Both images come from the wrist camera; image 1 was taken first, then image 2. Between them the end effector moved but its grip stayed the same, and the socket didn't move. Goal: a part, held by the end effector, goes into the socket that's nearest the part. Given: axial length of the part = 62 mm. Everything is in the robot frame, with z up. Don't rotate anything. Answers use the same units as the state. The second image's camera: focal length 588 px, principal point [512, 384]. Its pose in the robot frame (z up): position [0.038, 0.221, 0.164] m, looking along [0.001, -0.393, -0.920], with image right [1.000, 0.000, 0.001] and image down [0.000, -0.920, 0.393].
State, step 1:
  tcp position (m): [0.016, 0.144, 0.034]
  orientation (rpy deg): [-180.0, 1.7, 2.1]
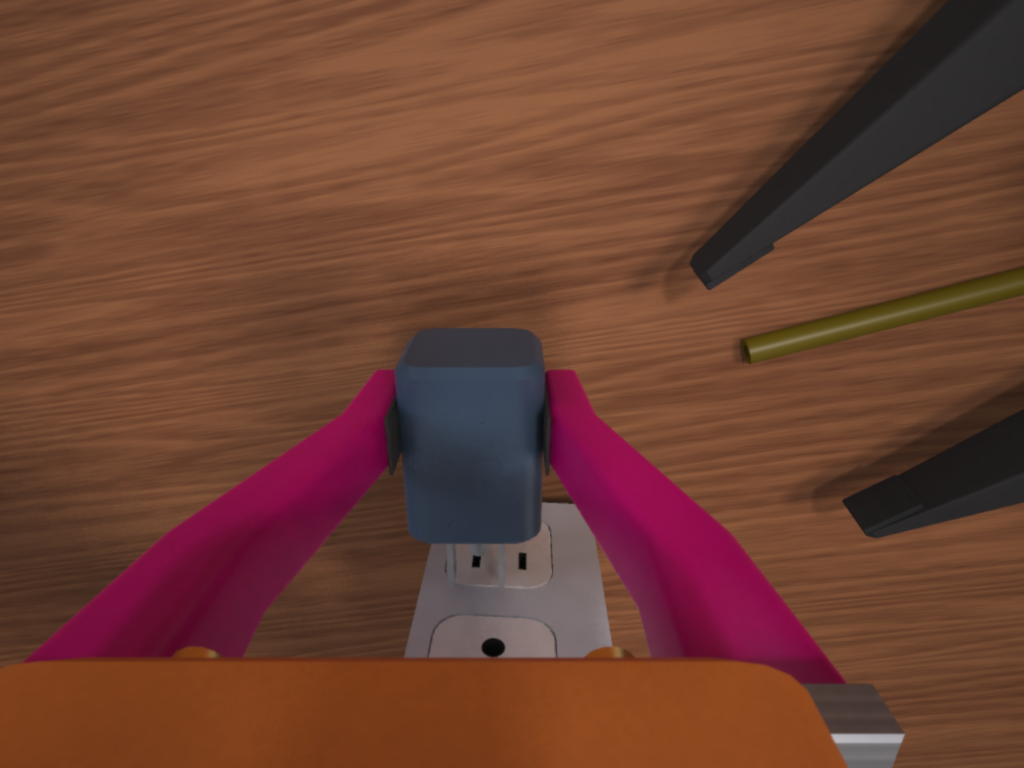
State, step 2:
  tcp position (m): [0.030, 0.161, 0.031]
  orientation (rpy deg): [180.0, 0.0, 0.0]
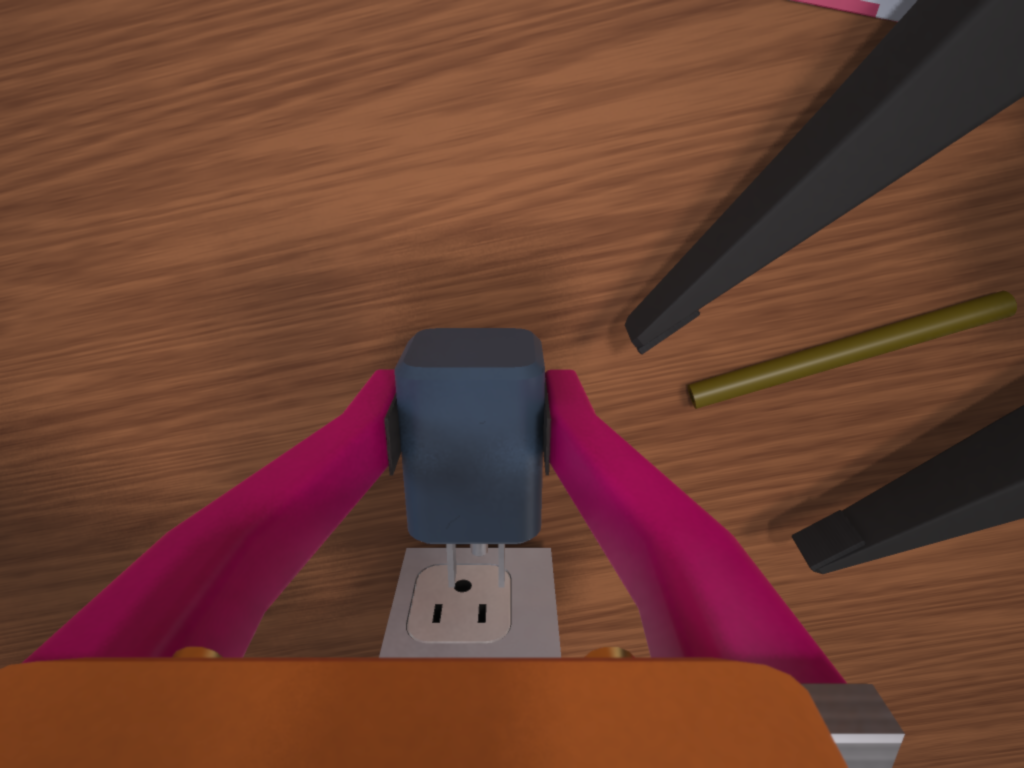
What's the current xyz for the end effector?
[0.030, 0.161, 0.031]
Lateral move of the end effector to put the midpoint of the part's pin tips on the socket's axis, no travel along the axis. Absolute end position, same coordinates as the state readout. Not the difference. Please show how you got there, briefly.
Now at [0.030, 0.161, 0.031]
Move by [-0.006, 0.000, -0.008]
x: 0.030 - 0.006 = 0.024
y: 0.161 + 0.000 = 0.161
z: 0.031 - 0.008 = 0.023
So: [0.024, 0.161, 0.023]
